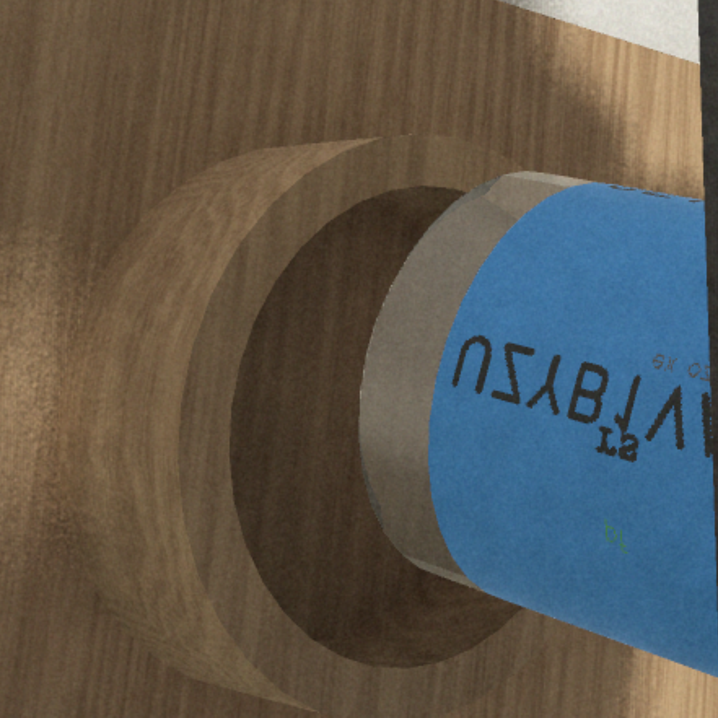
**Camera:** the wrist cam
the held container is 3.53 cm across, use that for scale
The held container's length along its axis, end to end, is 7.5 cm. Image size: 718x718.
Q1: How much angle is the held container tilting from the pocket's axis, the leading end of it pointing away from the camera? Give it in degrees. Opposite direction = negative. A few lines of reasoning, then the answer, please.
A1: Leading end at (488, 368)
20 mm back along its center line: (676, 418)
If it were straight, that would be at (659, 376)
The difference has a component of 24.3 px away from the camera
At about 8.29 px/mm, that's 24.3 / 8.29 = 2.9 mm
Its rear end leans asin(2.9 / 20) = 8° that way, so its leading end points towards the camera
Final answer: -8
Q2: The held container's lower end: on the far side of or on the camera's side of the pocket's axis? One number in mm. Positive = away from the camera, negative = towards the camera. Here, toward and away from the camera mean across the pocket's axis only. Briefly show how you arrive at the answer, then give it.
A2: Leading end at (488, 368), pocket at (431, 421)
Gap along the axis ≈ 11.1 mm
Pushed straight in, it lands at (406, 364)
Its miss has a component of 29.3 px towards the camera
Scale that way ≈ 8.37 px/mm
Offset = 29.3 / 8.37 = 3.5 mm
Final answer: -3.5
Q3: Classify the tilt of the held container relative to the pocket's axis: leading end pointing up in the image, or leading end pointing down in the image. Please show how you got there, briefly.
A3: Leading end at (488, 368)
20 mm back along its center line: (676, 418)
If it were straight, that would be at (659, 376)
The difference has a component of 40.7 px down in the image
At about 12.7 px/mm, that's 40.7 / 12.7 = 3.2 mm
Its rear end leans asin(3.2 / 20) = 9° that way, so its leading end points up in the image
Final answer: Up
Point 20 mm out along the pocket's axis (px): (586, 434)
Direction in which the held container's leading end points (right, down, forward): [-0.82, -0.11, 0.57]
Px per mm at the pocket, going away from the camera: 8.3
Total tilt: 13°
